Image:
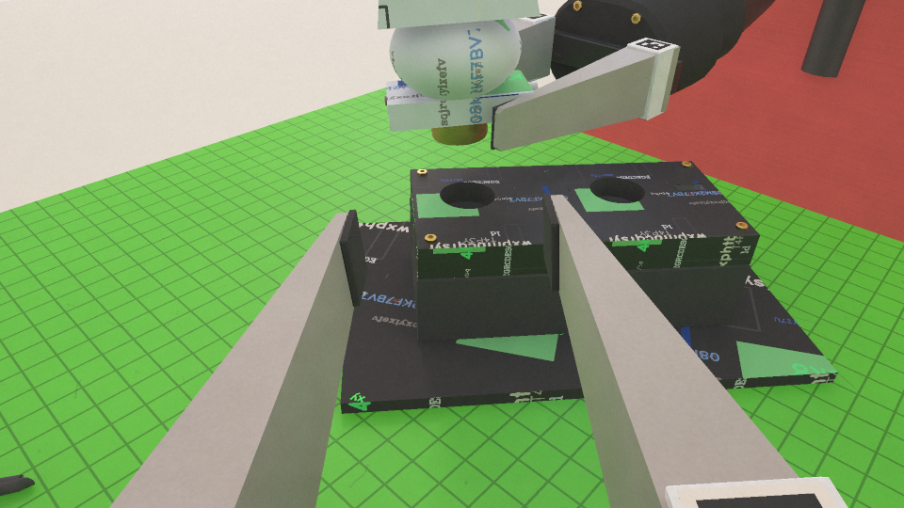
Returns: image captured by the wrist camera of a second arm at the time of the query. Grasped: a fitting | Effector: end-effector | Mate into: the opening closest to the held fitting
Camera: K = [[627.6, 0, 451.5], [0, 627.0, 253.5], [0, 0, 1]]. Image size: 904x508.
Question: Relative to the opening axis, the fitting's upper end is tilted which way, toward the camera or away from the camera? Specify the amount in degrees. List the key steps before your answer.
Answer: Leading end at (459, 134)
50 mm back along its center line: (453, 12)
If it were straight, that would be at (462, 13)
The difference has a component of 0.8 px away from the camera
At about 0.65 px/mm, that's 0.8 / 0.65 = 1.2 mm
Its upper end leans asin(1.2 / 50) = 1° that way, so its leading end points toward the camera
=> away, 1°

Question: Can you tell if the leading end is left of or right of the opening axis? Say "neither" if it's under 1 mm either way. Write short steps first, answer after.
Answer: Leading end at (459, 134), opening at (467, 194)
Gap along the axis ≈ 25.5 mm
Pushed straight in, it lands at (458, 187)
Its miss has a component of 9.3 px left
Scale that way ≈ 2.24 px/mm
Offset = 9.3 / 2.24 = 4.2 mm
=> left

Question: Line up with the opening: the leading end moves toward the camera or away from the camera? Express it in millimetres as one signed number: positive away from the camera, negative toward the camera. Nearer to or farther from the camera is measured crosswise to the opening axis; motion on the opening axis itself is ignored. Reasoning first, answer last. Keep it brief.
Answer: Leading end at (459, 134), opening at (467, 194)
Gap along the axis ≈ 25.5 mm
Pushed straight in, it lands at (458, 187)
Its miss has a component of 7.2 px away from the camera
Scale that way ≈ 1.08 px/mm
Offset = 7.2 / 1.08 = 6.7 mm
=> -6.7

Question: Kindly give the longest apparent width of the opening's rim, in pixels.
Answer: 55 px

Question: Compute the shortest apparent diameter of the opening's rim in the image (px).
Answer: 27 px

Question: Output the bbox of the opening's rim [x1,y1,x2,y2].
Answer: [439, 181, 495, 208]

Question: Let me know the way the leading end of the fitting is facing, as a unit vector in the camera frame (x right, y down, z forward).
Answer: [0.06, 0.84, 0.54]
